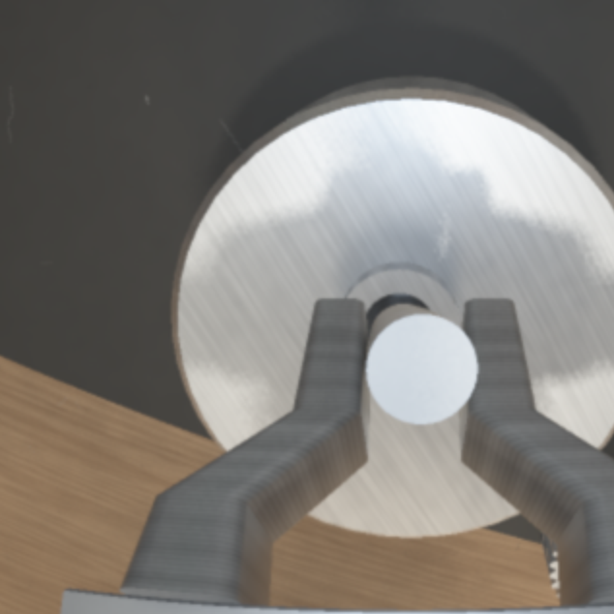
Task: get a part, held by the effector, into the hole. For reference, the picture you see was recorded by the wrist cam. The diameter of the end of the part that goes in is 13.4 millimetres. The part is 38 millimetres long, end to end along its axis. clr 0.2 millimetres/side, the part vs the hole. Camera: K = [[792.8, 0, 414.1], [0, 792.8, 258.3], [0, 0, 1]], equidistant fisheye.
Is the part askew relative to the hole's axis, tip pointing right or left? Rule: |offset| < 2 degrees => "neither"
left
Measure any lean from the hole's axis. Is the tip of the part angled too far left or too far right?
Too far left
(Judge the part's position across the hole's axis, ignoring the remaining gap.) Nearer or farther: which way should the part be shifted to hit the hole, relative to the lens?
Farther
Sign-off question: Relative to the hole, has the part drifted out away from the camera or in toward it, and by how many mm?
In toward the camera, 2.6 mm
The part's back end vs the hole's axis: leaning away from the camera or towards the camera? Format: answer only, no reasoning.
towards
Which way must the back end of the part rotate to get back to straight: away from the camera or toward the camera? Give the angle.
Away from the camera, 16°
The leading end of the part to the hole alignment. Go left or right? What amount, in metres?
left, 0.0008 m
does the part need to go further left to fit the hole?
yes
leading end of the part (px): [403, 336]
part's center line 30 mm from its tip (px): [417, 360]
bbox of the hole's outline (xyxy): [363, 293, 435, 360]
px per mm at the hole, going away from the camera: 4.9
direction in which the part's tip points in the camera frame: [-0.08, -0.01, 1.00]
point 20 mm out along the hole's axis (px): [397, 370]
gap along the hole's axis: 0.0112 m
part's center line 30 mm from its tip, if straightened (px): [400, 416]
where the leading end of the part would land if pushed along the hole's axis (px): [404, 314]
